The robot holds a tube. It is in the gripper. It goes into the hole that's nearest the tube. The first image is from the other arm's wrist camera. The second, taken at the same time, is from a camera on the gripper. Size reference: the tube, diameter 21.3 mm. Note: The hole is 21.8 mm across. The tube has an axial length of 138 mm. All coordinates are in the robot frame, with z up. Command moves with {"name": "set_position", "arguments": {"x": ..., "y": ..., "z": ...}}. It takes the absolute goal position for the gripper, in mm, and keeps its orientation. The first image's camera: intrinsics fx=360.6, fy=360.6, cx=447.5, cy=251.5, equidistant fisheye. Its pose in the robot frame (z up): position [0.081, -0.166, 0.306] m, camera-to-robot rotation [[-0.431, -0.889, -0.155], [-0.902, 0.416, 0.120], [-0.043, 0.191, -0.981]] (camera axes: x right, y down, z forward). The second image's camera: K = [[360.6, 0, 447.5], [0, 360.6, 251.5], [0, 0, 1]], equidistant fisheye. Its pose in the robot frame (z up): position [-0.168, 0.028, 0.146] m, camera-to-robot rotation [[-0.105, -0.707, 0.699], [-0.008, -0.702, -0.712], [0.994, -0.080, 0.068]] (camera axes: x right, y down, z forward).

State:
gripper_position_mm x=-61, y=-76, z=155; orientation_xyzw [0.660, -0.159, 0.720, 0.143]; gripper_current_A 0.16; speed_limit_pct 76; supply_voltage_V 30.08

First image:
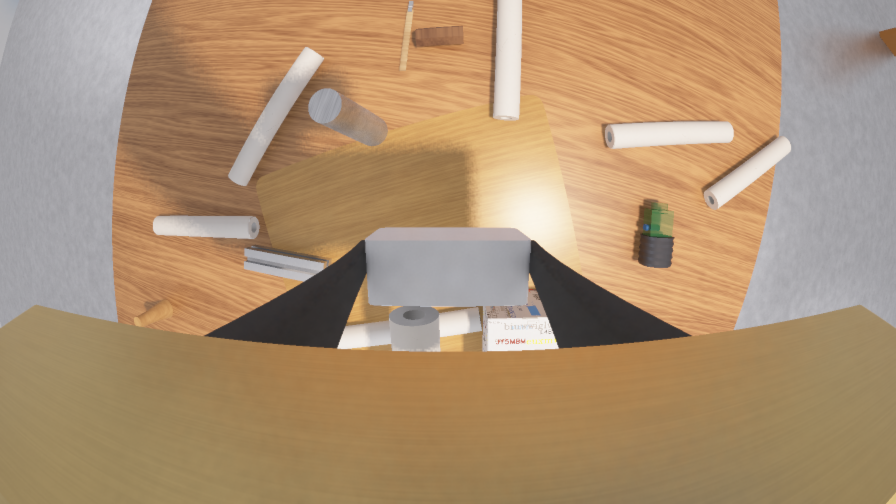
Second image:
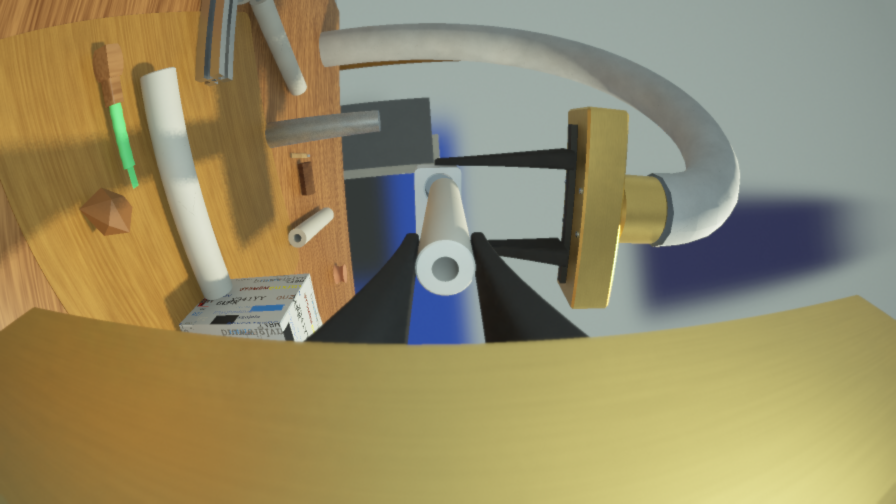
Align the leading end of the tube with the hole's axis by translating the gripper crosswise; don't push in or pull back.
{"name": "set_position", "arguments": {"x": -60, "y": -75, "z": 152}}
